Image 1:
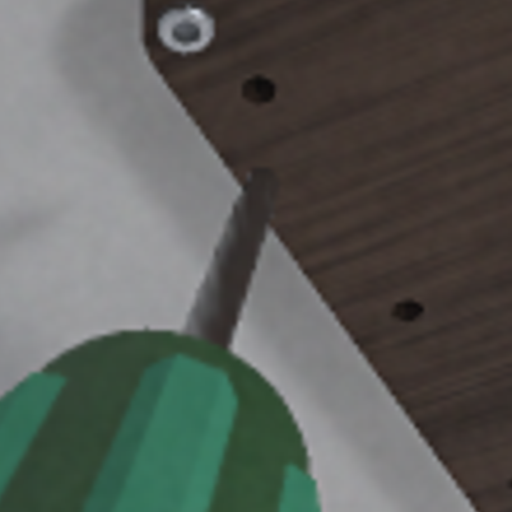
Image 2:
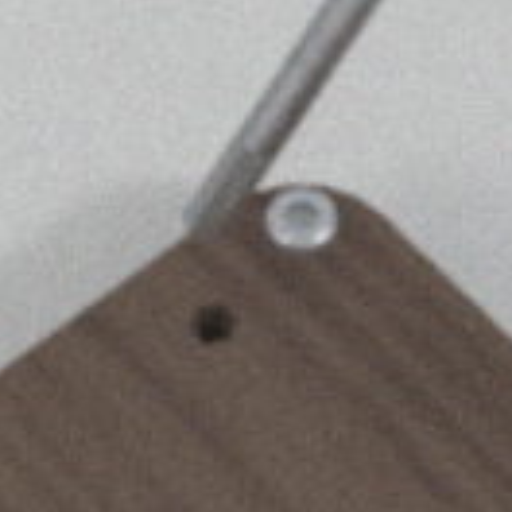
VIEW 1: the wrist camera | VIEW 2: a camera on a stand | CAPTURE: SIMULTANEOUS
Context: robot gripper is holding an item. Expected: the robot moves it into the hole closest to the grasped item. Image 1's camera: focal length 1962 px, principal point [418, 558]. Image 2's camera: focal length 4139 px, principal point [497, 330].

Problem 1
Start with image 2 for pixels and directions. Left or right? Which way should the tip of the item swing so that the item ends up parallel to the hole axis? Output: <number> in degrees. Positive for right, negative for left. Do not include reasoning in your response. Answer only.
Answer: +31

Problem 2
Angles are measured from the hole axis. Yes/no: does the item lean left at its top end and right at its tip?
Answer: no

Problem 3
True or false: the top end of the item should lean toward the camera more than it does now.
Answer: True

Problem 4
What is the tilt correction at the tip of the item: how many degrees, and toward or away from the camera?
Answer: 10° away from the camera
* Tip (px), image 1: [262, 184]
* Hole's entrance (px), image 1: [258, 90]
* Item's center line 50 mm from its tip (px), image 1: [212, 322]
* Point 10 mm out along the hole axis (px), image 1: [262, 159]
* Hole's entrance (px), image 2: [213, 323]
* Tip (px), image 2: [200, 228]
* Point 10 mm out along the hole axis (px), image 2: [204, 253]
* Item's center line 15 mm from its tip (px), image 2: [291, 93]
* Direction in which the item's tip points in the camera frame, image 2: [-0.48, 0.64, 0.60]
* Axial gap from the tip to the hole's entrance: 1.34 cm
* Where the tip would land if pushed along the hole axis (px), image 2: [213, 323]
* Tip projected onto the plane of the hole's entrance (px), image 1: [258, 90]

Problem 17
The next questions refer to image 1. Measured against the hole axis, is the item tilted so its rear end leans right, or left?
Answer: Left

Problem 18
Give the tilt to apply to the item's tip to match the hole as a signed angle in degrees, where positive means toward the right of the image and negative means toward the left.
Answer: -5°
